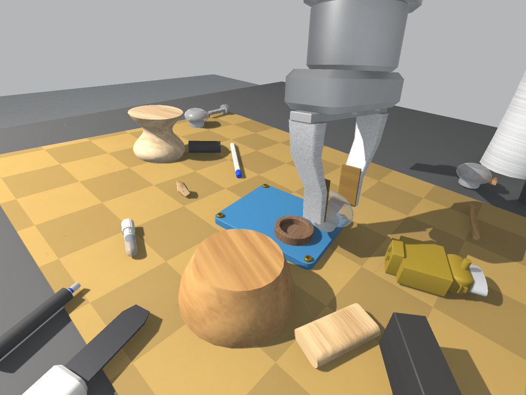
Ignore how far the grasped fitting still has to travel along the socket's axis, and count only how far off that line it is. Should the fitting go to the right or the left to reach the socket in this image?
The left
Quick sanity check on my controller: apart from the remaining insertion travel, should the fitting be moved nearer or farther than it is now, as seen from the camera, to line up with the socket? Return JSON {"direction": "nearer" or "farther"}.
{"direction": "nearer"}
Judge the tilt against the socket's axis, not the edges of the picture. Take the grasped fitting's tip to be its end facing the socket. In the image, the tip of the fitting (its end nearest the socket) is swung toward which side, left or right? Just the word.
left
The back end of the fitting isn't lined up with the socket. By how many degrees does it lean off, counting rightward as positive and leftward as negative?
+18°
